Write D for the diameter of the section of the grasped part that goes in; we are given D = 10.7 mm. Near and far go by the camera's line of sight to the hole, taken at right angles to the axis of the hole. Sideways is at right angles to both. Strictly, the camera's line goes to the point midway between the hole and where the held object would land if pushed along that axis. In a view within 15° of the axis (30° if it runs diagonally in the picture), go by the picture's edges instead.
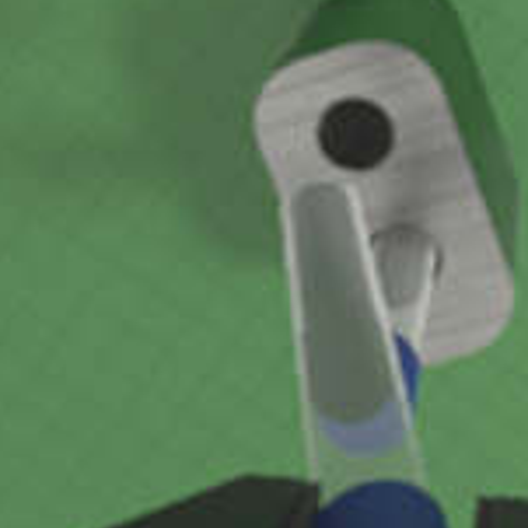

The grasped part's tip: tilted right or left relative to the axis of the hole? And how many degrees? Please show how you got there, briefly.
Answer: Tip at [320, 206]
50 mm back along its center line: [352, 391]
If it were straight, that would be at [245, 391]
The difference has a component of 99.8 px right
At about 9.4 px/mm, that's 99.8 / 9.4 = 10.6 mm
Its back end leans asin(10.6 / 50) = 12° that way, so its tip points left
Answer: Left, 12°
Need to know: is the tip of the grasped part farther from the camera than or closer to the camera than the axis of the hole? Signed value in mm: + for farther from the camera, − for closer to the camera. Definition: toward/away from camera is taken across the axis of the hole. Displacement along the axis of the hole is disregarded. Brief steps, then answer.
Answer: Tip at [320, 206], hole at [355, 134]
Gap along the axis ≈ 36.6 mm
Pushed straight in, it lands at [355, 117]
Its miss has a component of 16.1 px closer to the camera
Scale that way ≈ 5.74 px/mm
Offset = 16.1 / 5.74 = 2.8 mm
Answer: -2.8
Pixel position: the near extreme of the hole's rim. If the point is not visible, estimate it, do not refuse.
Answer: [369, 99]
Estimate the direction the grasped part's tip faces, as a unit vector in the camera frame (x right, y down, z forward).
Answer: [-0.21, -0.29, 0.93]
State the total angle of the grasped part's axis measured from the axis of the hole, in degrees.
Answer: 13°
